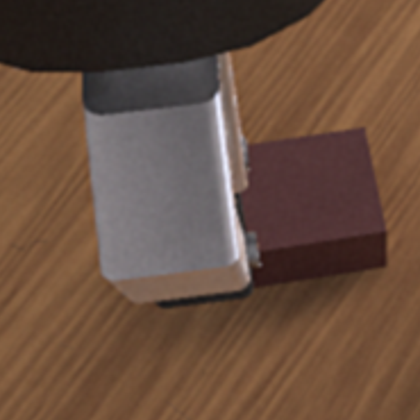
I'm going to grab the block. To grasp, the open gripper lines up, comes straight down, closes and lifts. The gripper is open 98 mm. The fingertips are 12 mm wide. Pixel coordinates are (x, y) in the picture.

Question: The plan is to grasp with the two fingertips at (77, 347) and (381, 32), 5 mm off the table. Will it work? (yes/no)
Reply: no
